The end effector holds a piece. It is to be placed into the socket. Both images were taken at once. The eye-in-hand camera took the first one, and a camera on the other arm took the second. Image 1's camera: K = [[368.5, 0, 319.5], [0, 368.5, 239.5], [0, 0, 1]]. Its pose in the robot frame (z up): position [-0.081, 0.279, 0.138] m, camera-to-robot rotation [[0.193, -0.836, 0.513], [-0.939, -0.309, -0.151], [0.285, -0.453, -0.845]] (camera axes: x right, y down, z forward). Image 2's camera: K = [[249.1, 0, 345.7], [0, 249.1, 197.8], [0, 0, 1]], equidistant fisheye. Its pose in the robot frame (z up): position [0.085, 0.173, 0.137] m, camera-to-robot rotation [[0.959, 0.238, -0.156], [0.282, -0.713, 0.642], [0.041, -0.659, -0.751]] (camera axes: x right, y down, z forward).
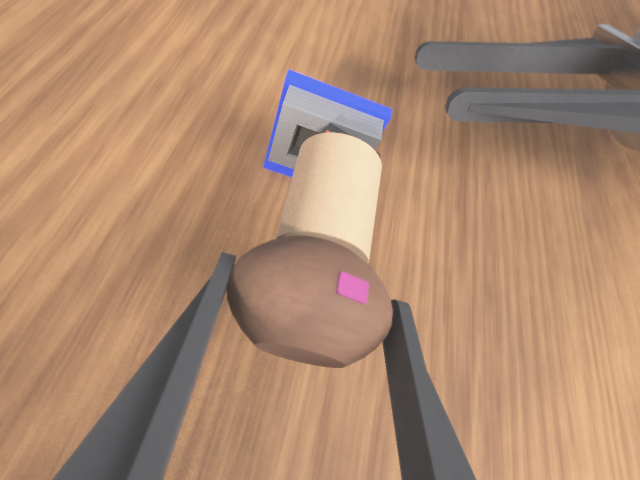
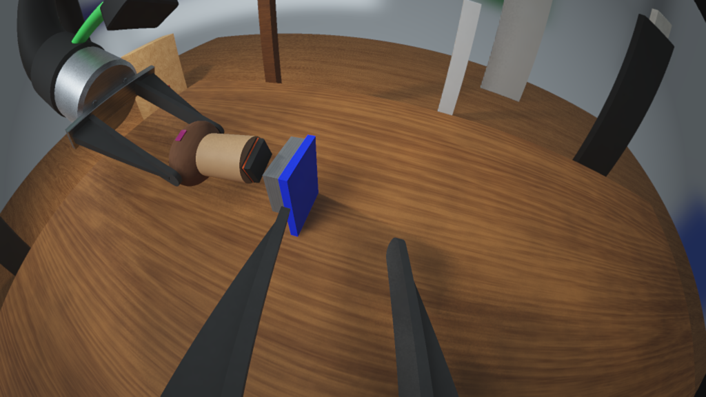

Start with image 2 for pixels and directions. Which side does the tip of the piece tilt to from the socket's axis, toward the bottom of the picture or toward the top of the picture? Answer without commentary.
Up

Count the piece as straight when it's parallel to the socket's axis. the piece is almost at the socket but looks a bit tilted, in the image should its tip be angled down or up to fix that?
its tip should be angled down.

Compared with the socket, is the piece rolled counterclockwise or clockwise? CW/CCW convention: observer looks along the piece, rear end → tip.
Clockwise

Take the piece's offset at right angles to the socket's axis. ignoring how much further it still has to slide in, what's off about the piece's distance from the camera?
it's too close

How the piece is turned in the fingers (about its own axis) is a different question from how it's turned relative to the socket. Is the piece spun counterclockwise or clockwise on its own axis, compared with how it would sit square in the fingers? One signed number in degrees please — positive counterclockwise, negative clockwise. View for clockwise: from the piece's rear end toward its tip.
-16

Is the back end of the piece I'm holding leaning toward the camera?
No.

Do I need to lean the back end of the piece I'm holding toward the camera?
Yes.
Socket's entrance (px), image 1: (320, 151)
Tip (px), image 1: (343, 148)
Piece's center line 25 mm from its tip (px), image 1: (330, 209)
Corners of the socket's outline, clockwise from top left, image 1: (298, 126), (354, 147), (340, 172), (288, 154)
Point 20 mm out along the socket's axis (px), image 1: (310, 191)
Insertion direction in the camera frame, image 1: [0.18, -0.84, 0.51]
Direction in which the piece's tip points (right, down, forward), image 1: [0.18, -0.87, 0.45]
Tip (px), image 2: (261, 160)
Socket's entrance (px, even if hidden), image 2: (281, 173)
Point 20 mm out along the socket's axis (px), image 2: (254, 167)
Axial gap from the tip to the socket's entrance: 8.0 mm
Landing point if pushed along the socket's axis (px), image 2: (273, 163)
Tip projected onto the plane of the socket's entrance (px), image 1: (346, 132)

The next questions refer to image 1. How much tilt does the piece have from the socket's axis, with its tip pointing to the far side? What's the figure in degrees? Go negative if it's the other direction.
-4

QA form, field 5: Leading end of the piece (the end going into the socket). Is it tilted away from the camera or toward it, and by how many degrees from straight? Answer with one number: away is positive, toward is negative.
-4°
